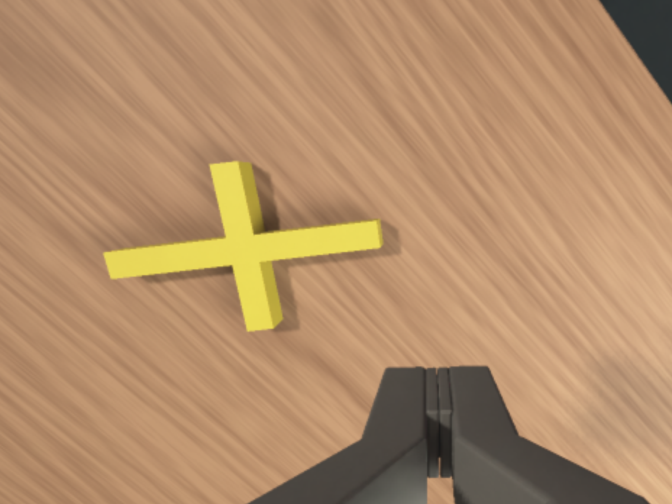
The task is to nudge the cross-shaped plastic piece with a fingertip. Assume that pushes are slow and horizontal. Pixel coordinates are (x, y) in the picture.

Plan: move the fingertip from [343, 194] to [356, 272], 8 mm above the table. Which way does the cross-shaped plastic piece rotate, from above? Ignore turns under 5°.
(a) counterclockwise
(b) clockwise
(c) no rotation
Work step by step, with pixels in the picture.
In the picture, it goes mostly down.
The center of mass is at [249, 247].
The push's line passes right of the center of mass.
Pushing down, right of the center of mass, turns it clockwise.
Answer: b
